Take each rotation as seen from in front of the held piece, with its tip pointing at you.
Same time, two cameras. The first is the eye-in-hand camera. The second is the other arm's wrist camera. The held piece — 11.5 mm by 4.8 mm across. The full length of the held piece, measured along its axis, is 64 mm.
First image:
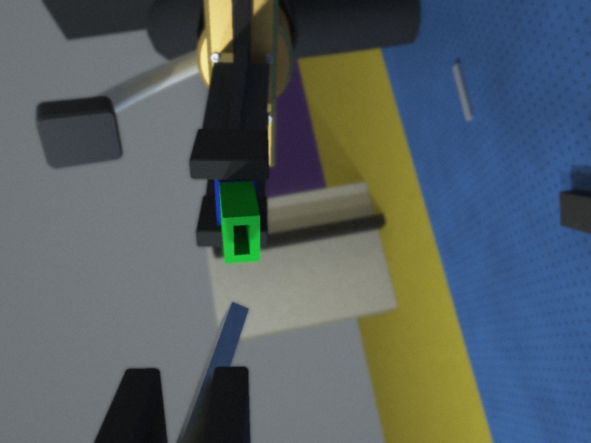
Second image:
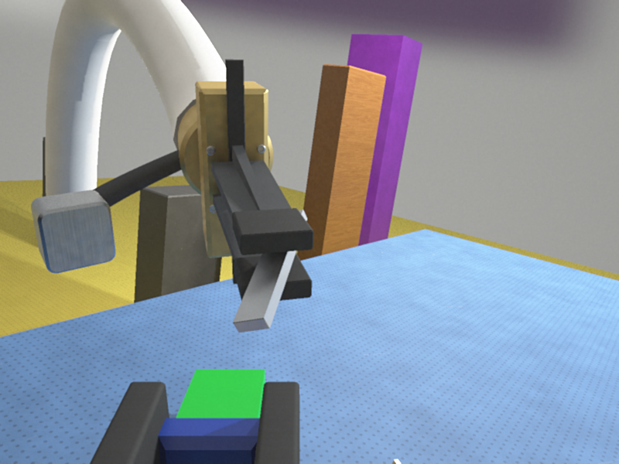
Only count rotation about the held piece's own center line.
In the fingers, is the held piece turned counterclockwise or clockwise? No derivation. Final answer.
Counterclockwise
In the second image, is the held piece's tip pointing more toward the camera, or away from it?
Toward
